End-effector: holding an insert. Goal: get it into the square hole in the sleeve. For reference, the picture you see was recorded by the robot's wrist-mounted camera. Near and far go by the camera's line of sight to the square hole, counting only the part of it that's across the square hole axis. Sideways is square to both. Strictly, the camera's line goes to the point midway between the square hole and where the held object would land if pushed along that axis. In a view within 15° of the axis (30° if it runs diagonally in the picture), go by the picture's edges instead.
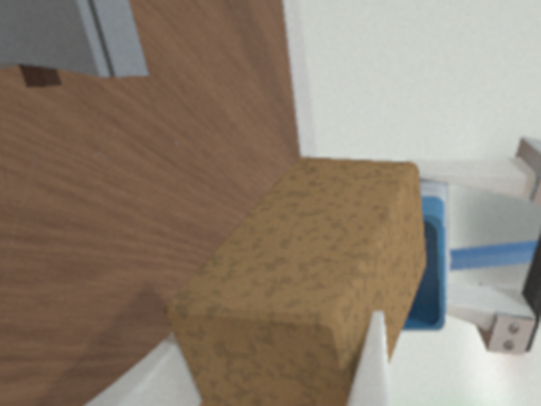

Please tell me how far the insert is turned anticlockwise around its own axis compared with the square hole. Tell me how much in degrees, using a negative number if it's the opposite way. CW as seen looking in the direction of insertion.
0
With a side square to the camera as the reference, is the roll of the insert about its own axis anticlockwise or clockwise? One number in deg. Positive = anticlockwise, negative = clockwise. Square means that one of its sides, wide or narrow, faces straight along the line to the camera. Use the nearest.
33
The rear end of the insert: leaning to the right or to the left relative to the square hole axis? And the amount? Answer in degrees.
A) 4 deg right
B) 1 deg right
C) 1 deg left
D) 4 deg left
D
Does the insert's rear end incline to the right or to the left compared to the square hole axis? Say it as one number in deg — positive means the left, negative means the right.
4
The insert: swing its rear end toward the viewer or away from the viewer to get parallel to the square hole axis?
Toward
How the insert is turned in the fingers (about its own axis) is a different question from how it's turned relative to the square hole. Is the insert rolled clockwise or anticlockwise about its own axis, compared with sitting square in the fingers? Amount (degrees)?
Anticlockwise, 1 deg
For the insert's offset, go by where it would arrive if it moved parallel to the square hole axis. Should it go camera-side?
No.
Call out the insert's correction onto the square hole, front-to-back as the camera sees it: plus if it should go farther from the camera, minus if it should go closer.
+22.5 mm
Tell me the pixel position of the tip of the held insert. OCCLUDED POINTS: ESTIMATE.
[365, 213]
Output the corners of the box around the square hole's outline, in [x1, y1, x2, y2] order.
[310, 219, 440, 327]
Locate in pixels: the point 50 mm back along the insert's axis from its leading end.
[302, 322]
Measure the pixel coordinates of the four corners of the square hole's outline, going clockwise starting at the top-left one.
[310, 220], [436, 219], [440, 327], [326, 327]
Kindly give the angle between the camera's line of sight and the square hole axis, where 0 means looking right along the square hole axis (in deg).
28 deg
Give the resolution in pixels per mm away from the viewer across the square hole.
2.7
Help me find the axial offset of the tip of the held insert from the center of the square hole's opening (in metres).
0.0086 m
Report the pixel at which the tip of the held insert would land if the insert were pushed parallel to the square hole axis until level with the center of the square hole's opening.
[369, 203]
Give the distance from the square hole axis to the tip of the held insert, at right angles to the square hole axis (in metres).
0.0247 m
